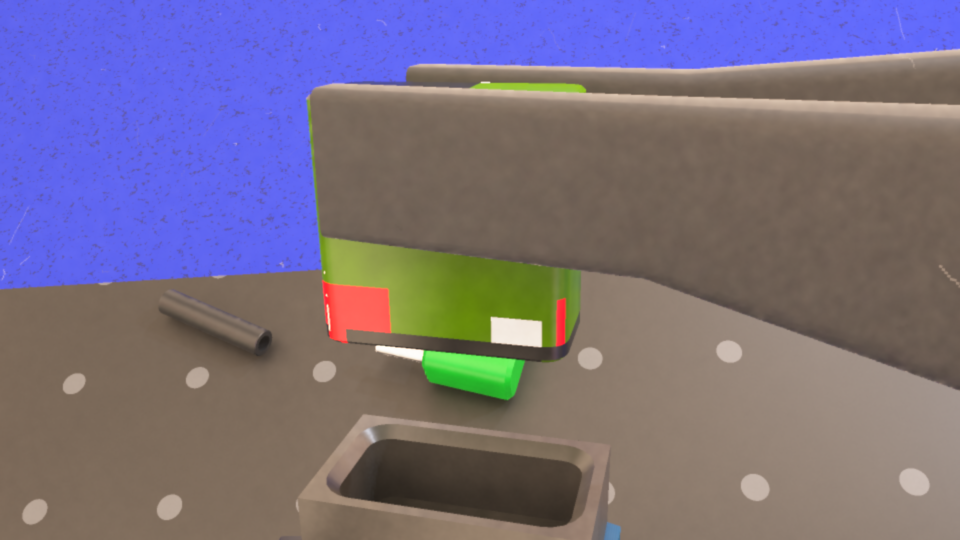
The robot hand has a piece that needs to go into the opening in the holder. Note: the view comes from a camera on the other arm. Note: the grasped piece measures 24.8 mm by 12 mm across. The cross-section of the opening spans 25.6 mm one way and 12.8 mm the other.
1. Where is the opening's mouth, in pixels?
(461, 469)
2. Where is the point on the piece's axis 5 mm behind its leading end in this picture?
(453, 283)
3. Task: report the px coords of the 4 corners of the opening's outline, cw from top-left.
(374, 427), (585, 453), (568, 522), (330, 487)
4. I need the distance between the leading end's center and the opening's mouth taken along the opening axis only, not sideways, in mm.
17 mm
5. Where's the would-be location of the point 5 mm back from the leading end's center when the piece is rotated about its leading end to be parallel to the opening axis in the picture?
(453, 283)
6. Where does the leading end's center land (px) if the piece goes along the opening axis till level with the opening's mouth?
(459, 469)
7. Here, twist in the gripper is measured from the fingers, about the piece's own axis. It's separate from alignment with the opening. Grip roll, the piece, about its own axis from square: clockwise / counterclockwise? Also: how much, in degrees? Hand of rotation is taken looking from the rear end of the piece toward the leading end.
Counterclockwise, 5°
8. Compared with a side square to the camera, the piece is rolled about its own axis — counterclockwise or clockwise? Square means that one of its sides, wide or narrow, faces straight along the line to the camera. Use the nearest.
Clockwise
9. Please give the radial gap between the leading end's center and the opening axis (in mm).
0 mm
